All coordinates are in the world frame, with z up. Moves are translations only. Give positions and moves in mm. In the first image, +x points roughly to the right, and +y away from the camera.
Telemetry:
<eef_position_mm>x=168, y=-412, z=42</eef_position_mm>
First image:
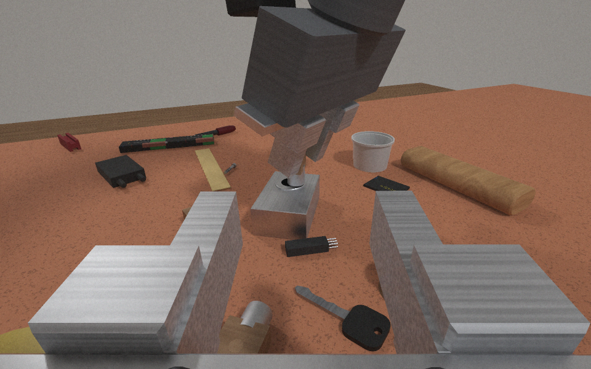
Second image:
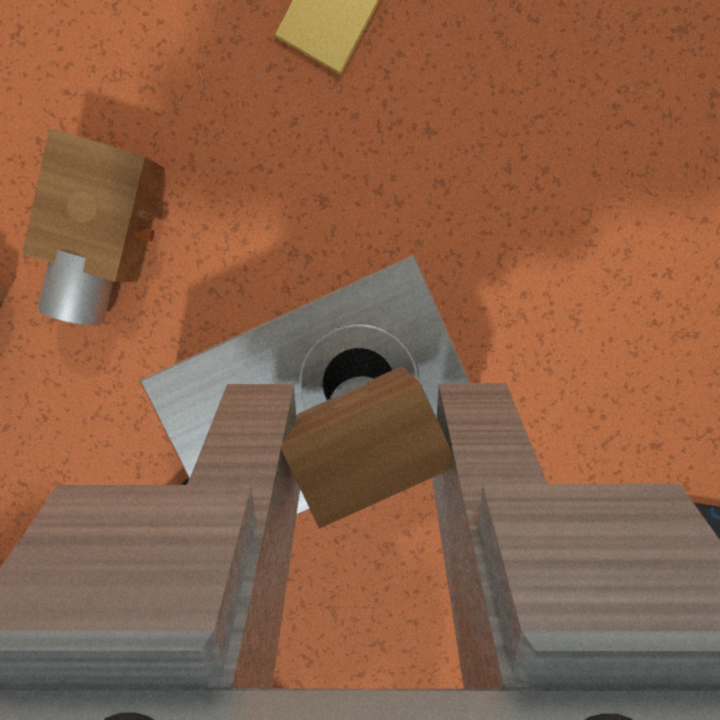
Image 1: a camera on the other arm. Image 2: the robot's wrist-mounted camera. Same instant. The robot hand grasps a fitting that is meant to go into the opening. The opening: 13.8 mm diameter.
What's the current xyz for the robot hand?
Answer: x=168, y=-412, z=42
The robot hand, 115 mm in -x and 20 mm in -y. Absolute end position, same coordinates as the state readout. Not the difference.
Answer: x=53, y=-432, z=42
